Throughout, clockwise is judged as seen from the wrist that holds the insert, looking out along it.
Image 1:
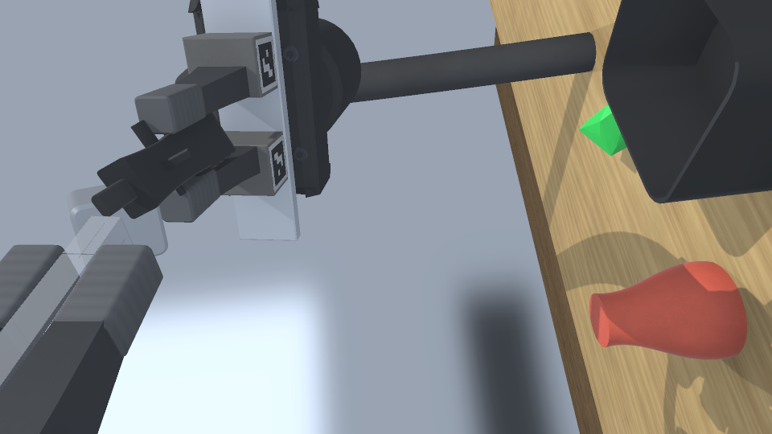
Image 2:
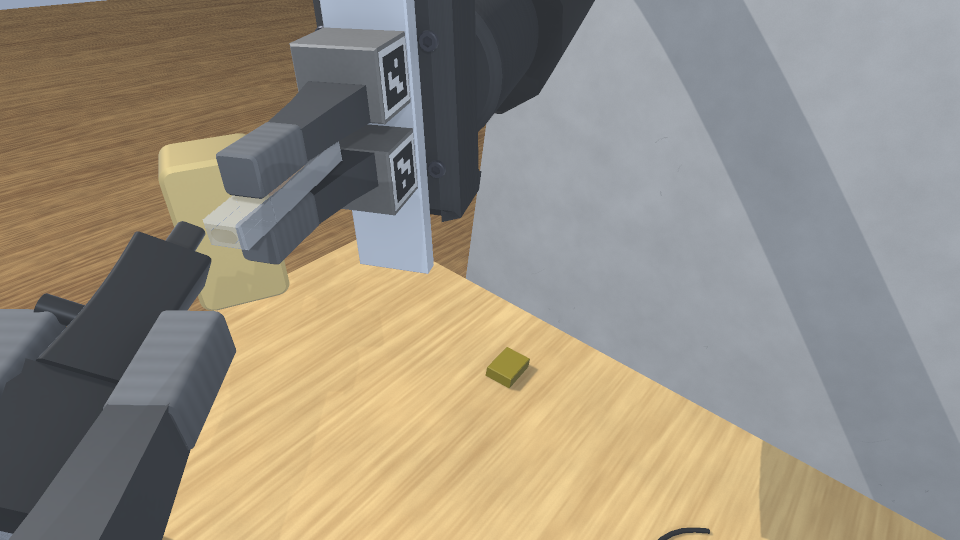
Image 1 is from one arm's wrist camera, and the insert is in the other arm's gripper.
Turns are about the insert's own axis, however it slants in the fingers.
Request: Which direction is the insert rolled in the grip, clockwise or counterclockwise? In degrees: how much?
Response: clockwise, 26°
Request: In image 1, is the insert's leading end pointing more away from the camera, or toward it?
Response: toward
